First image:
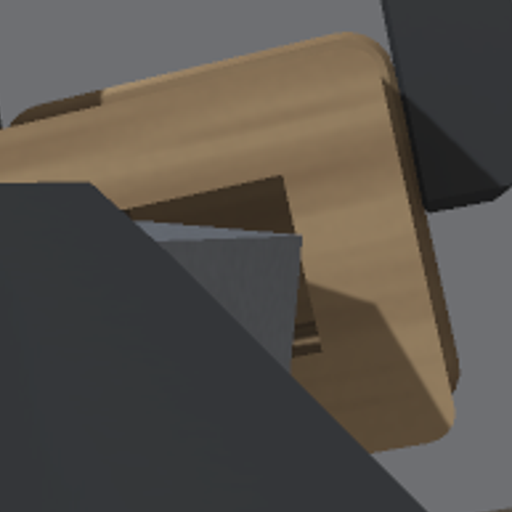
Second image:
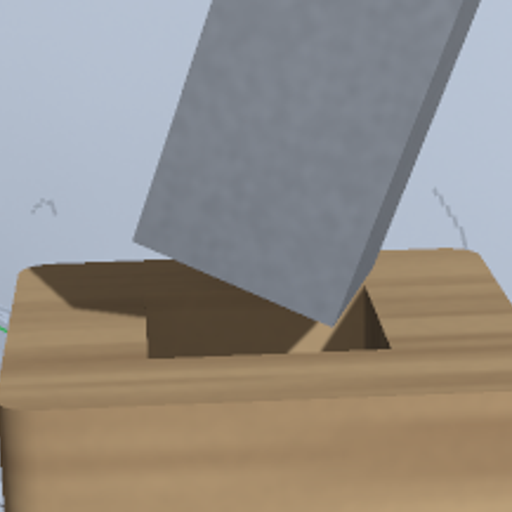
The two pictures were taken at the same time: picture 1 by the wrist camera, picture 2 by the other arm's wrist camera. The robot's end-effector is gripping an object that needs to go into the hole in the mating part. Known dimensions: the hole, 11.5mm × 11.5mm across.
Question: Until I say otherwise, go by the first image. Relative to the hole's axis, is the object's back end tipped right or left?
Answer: Left
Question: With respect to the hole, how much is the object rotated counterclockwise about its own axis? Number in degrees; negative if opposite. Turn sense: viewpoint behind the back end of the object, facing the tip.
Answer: -17
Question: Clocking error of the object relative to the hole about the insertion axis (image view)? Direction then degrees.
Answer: CW 17 deg
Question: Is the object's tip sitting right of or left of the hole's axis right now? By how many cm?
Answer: Right, 0.04 cm
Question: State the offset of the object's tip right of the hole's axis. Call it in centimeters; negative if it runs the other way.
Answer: 0.04
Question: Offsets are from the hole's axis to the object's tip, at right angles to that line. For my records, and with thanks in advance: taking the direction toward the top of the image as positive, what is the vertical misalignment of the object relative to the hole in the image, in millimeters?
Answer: -1.5 mm
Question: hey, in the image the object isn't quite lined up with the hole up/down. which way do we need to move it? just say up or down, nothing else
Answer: up
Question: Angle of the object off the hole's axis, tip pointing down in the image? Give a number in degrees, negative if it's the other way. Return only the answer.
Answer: 2
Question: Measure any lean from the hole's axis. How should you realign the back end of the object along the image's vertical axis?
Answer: Tilt it down
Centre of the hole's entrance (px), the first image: (209,282)
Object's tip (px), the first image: (213,311)
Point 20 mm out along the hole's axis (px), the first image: (191,312)
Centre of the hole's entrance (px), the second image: (261,319)
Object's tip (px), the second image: (257,255)
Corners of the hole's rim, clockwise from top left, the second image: (145,293), (364,284), (391,349), (147,359)
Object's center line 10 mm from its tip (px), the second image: (328,62)
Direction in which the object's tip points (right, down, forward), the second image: [-0.32, 0.79, 0.52]
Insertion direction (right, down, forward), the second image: [0.03, 0.89, 0.44]
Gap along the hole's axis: 0.28 cm
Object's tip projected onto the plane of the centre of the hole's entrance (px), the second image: (258,311)
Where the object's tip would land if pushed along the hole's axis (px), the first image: (215,306)
